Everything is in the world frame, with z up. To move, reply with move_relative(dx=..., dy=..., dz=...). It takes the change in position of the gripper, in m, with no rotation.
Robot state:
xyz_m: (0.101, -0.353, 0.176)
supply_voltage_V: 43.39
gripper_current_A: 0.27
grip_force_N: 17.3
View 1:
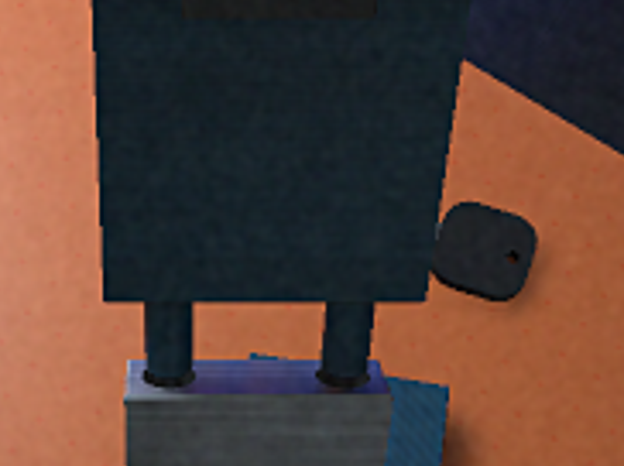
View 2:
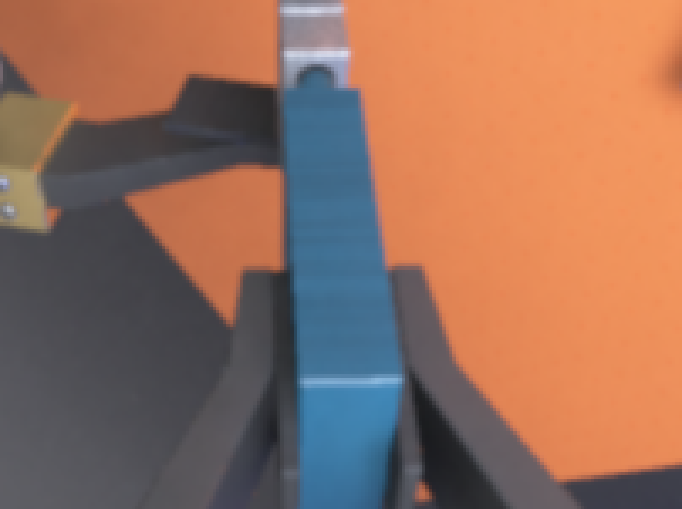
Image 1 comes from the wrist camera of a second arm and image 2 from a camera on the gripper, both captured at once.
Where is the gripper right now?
(0.101, -0.353, 0.176)
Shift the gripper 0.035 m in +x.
move_relative(dx=0.035, dy=0.000, dz=0.000)
